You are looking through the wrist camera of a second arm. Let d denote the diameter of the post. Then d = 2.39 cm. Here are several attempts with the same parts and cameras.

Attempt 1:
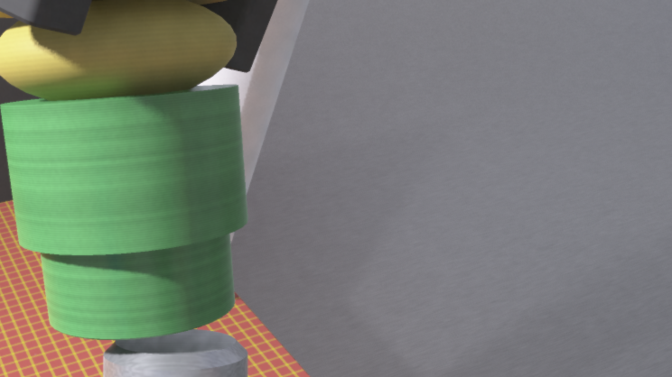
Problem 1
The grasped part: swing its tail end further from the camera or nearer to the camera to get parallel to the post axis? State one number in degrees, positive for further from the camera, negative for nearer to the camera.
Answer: +6
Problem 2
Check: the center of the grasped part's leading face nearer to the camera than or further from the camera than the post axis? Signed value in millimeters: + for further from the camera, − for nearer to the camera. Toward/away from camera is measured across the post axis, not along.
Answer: +3.6
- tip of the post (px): (175,340)
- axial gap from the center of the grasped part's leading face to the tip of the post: 4.6 mm

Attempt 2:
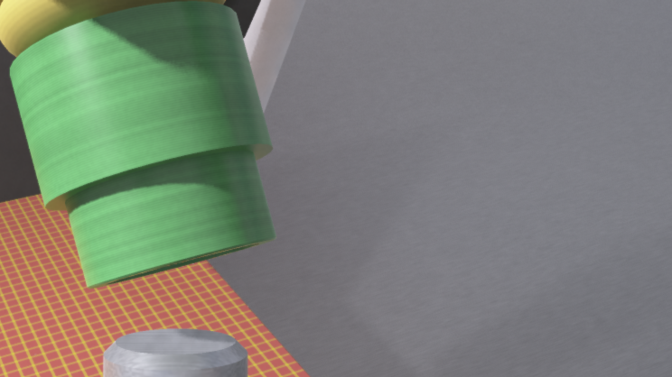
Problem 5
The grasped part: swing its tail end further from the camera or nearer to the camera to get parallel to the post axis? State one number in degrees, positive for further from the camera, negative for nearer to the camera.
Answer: -9
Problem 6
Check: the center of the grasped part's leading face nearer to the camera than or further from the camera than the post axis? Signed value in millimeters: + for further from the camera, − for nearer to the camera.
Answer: -2.9
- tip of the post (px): (175,340)
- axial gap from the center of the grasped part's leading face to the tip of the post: 13.2 mm
